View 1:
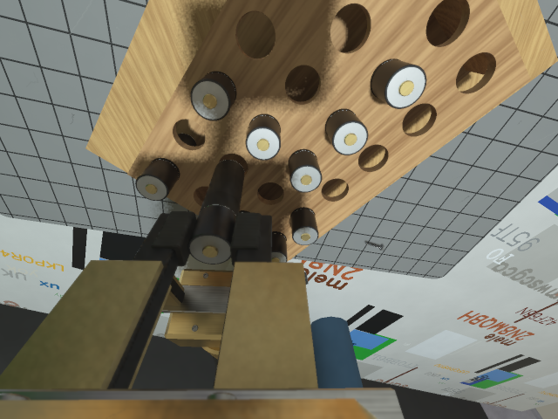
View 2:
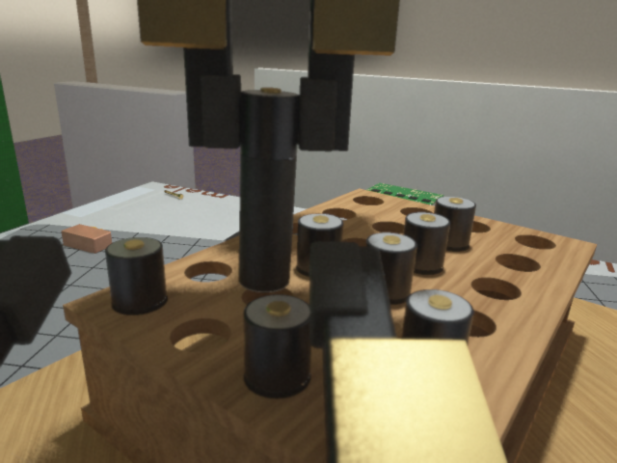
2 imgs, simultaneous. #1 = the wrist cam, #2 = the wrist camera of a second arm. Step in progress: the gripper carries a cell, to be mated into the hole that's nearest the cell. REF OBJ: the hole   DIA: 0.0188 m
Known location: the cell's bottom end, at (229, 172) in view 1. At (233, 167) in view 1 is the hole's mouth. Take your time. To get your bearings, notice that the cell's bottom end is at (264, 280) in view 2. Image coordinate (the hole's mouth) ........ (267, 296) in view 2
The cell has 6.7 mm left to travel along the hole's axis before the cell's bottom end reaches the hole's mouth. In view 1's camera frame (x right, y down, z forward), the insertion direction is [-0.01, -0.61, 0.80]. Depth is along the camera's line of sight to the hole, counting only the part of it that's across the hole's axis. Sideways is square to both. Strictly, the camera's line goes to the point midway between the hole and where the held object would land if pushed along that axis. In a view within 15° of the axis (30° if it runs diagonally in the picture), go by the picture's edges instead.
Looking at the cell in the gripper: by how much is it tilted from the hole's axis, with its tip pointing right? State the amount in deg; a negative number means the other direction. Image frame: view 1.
-2
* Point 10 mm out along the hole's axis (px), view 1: (231, 174)
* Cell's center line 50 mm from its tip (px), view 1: (216, 226)
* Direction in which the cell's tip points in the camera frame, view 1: [-0.04, -0.61, 0.79]
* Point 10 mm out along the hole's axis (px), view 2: (267, 271)
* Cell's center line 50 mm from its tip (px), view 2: (269, 141)
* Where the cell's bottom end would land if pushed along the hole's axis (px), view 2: (264, 297)
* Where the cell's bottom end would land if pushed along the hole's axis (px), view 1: (231, 167)
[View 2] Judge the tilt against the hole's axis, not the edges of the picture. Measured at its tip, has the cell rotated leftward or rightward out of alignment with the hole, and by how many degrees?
Leftward, 2°
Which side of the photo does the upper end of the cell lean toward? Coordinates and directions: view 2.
The right.
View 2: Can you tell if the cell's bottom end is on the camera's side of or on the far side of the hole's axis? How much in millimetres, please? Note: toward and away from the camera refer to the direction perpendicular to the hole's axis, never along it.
Camera's side, 0.5 mm
